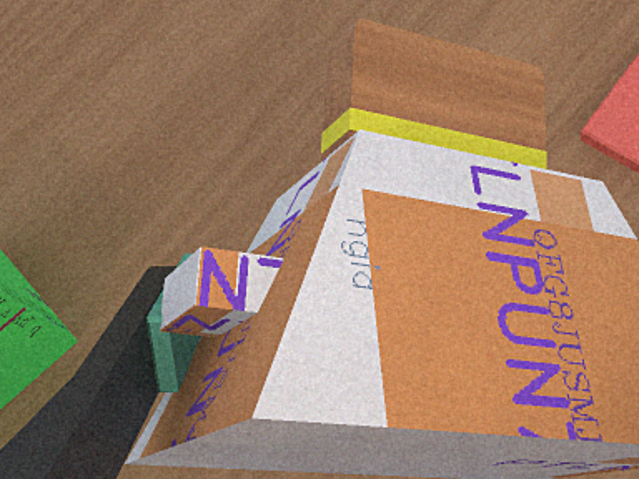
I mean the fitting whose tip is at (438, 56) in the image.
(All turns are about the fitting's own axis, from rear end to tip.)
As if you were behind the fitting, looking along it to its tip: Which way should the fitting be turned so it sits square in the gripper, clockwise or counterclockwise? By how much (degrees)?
31° counterclockwise

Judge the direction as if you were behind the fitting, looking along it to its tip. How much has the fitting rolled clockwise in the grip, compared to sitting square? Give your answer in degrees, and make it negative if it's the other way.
31
